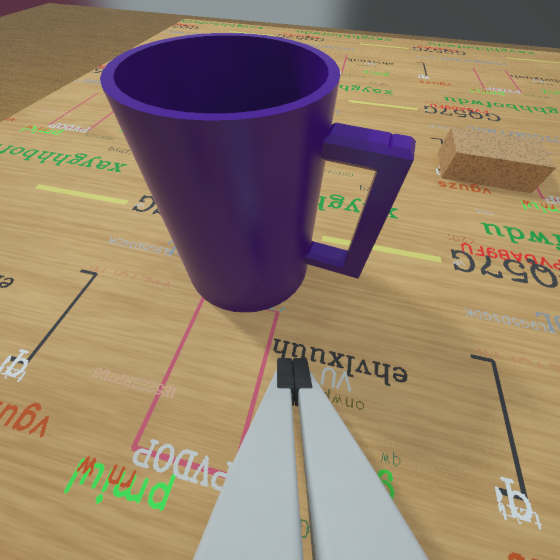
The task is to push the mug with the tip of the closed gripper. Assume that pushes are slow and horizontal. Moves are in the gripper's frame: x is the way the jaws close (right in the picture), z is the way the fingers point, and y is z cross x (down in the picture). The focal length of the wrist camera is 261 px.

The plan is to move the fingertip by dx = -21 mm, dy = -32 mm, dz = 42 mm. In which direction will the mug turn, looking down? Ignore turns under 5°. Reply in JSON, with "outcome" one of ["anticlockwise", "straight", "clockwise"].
{"outcome": "clockwise"}
